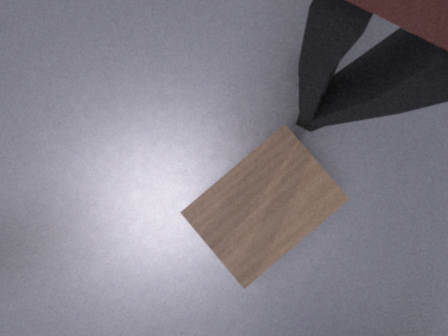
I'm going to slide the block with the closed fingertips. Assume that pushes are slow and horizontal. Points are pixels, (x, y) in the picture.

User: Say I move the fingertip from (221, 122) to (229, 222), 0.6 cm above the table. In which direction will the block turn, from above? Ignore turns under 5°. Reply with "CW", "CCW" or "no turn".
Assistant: CCW

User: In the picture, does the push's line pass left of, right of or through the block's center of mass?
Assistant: Left of it

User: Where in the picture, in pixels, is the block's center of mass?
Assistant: (262, 204)

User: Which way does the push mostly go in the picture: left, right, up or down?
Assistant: down
